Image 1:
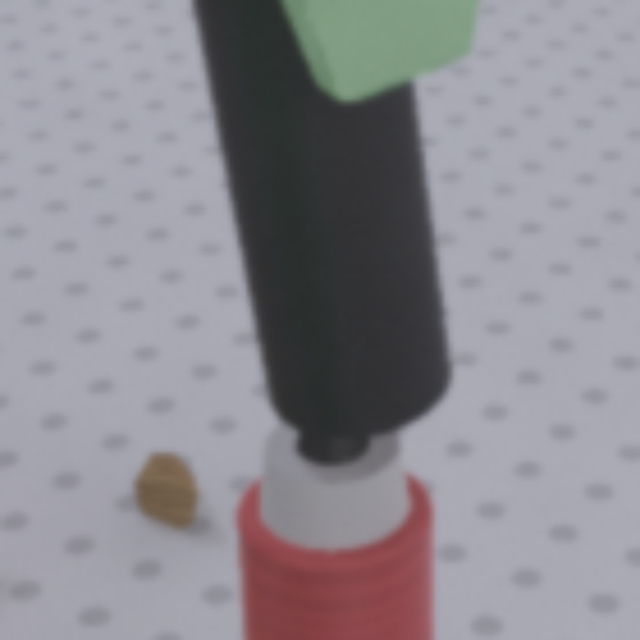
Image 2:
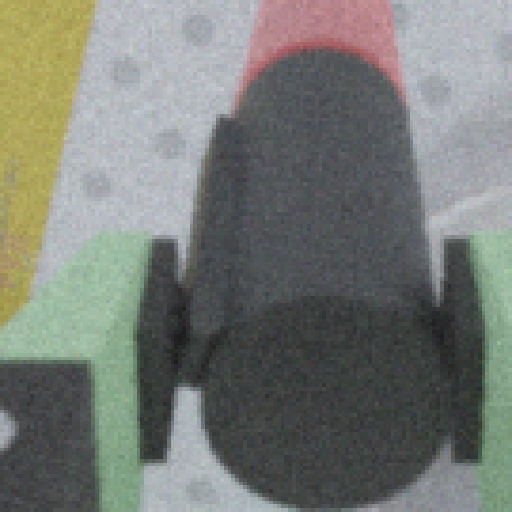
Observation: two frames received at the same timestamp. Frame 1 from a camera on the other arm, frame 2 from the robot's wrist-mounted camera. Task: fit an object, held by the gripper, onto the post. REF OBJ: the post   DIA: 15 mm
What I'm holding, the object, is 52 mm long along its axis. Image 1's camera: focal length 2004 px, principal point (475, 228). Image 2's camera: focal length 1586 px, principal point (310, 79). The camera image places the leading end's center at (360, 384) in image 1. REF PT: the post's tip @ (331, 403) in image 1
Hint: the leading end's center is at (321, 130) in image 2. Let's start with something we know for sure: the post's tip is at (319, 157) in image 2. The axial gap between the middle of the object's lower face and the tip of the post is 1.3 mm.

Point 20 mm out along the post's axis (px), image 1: (324, 221)
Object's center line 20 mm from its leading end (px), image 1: (332, 211)
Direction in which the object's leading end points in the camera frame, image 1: [0.10, 0.84, 0.53]
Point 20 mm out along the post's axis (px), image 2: (317, 218)
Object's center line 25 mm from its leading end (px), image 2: (323, 241)
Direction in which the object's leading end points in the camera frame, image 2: [0.00, -0.36, 0.93]
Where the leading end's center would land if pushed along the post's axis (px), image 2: (321, 127)
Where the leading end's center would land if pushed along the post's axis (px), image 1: (360, 395)

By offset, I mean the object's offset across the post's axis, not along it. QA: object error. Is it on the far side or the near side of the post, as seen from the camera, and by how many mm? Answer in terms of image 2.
Near side, 3.2 mm

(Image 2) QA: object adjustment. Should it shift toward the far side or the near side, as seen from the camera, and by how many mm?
Far side, 3.2 mm

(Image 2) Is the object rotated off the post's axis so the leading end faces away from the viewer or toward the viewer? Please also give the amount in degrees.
7° toward

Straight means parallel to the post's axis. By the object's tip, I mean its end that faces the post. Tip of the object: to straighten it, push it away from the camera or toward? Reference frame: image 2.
Away

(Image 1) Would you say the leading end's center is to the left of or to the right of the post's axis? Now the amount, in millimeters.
2.9 mm right
